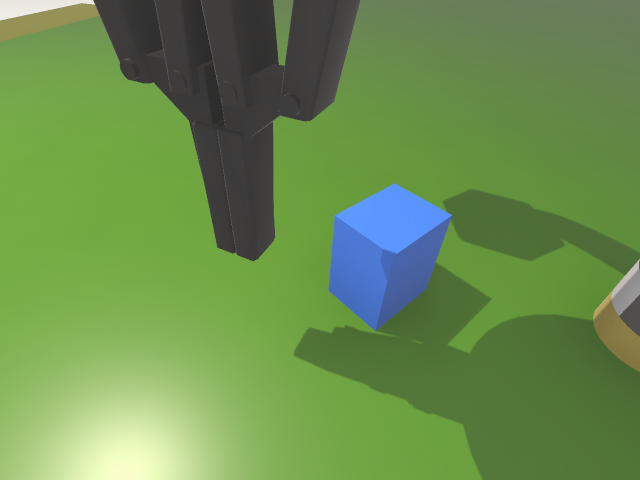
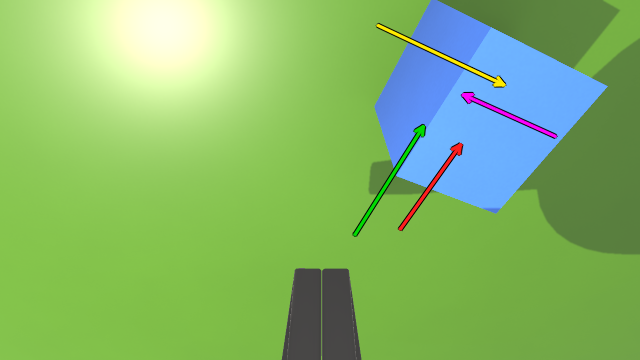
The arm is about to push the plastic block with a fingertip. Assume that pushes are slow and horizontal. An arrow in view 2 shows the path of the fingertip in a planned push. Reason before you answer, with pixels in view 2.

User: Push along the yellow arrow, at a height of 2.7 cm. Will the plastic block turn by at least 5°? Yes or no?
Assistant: Center of mass: (462, 98)
Path: (378, 25) to (503, 84)
Looking along the push, its line passes 0.8 cm left of the center of mass.
Pushing on the left turns it clockwise.
Answer: Yes
